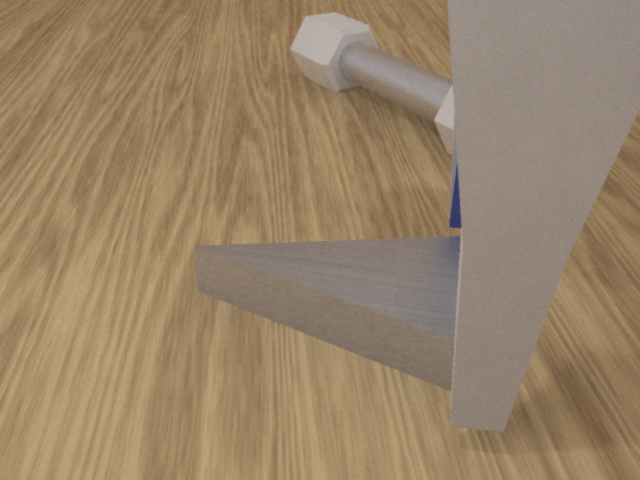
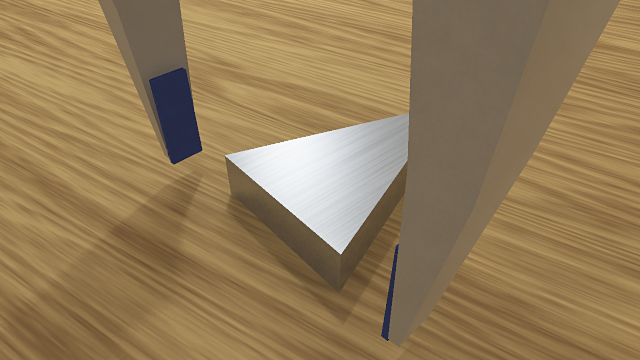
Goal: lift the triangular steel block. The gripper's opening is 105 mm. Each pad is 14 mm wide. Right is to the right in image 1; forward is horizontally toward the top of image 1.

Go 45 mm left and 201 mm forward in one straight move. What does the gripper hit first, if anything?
The triangular steel block
